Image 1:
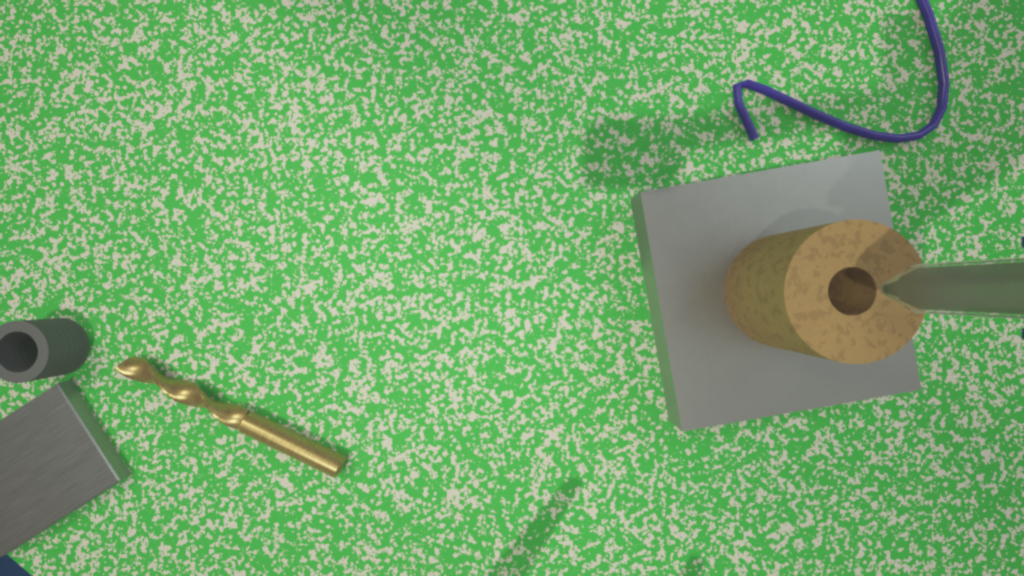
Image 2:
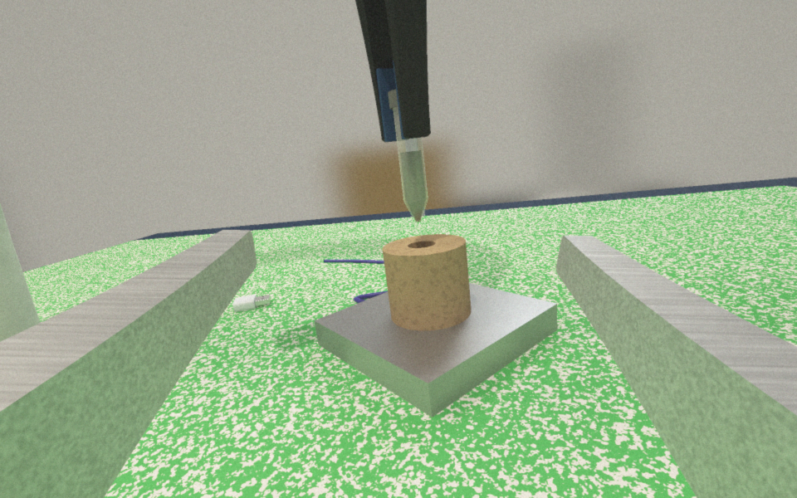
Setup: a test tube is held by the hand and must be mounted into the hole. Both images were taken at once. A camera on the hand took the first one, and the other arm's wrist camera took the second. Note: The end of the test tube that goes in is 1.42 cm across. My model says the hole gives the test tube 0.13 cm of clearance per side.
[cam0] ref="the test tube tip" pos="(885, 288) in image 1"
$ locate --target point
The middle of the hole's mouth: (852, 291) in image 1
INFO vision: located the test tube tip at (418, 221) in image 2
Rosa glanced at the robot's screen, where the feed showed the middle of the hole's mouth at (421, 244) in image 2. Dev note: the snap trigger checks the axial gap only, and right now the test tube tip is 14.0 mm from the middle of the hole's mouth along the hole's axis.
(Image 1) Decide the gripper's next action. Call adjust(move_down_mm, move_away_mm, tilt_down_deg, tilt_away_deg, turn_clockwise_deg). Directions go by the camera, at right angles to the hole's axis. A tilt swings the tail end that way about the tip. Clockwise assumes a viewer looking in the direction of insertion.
adjust(0.9, 0.0, 0, 0, 0)
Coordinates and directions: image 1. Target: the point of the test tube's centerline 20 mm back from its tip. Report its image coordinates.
(945, 288)
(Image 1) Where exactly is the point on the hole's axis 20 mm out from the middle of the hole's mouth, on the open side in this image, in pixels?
(901, 291)
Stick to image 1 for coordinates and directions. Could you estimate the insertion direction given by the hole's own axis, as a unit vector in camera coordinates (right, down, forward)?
[0.00, 0.00, 1.00]
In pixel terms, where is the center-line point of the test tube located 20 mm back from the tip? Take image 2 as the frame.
(414, 187)
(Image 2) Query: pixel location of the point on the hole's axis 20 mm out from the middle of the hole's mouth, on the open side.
(417, 211)
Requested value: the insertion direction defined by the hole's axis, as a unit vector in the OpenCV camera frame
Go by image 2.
[0.12, 0.96, 0.24]
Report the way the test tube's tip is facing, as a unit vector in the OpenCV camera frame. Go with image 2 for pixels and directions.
[0.12, 0.96, 0.24]
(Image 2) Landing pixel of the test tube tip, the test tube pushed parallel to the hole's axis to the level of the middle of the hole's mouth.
(420, 244)
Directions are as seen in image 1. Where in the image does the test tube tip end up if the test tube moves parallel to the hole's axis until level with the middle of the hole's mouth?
(852, 288)
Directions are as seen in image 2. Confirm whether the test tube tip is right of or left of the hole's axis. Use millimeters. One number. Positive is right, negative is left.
-0.4
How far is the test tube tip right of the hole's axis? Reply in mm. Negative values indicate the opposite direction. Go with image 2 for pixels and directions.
-0.4
